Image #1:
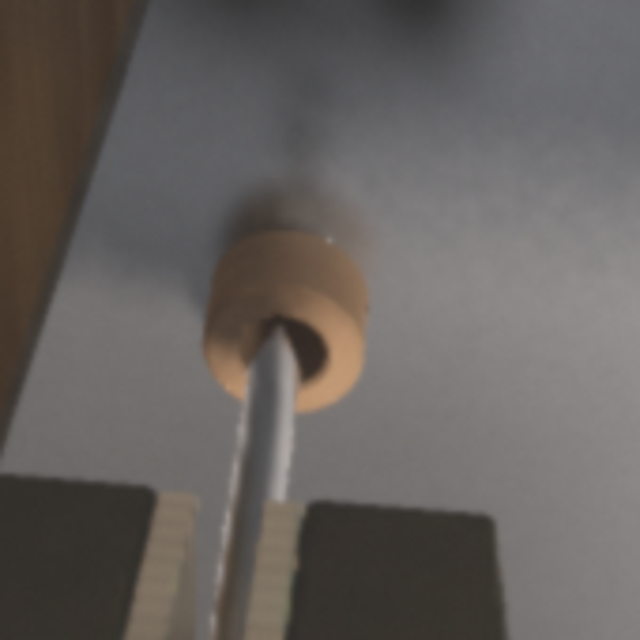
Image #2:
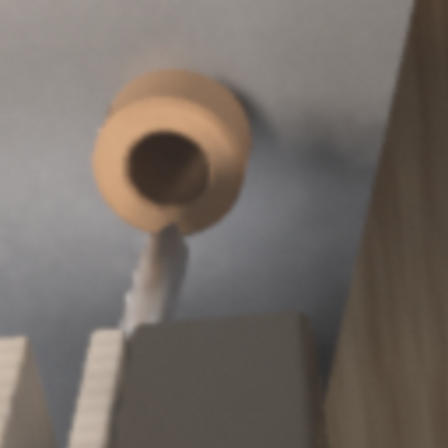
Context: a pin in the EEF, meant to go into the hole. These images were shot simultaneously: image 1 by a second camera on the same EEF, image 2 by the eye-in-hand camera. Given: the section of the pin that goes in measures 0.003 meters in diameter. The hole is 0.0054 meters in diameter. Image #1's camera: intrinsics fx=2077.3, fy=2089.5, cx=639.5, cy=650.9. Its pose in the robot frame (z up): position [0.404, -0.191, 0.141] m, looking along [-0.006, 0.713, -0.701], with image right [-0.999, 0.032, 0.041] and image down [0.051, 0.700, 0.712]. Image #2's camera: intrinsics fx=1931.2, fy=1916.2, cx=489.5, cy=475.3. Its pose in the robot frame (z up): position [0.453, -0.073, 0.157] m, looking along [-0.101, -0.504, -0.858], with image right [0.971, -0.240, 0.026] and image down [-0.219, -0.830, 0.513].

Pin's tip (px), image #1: [280, 327]
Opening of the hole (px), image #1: [282, 353]
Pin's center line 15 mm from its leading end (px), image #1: [257, 495]
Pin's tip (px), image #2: [174, 224]
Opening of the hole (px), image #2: [168, 171]
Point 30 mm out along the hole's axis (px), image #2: [99, 388]
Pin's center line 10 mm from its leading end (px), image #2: [155, 290]
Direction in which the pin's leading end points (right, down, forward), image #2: [-0.03, -0.51, 0.86]
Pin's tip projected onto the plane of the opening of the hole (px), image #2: [176, 215]
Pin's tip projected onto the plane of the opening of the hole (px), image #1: [282, 311]
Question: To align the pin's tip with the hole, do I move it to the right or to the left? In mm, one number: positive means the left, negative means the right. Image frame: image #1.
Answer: -0.4
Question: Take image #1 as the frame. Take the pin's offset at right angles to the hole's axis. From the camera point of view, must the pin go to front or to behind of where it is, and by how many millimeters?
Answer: To behind, 3.1 mm
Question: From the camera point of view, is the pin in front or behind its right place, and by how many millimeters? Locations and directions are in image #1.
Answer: In front, 3.1 mm
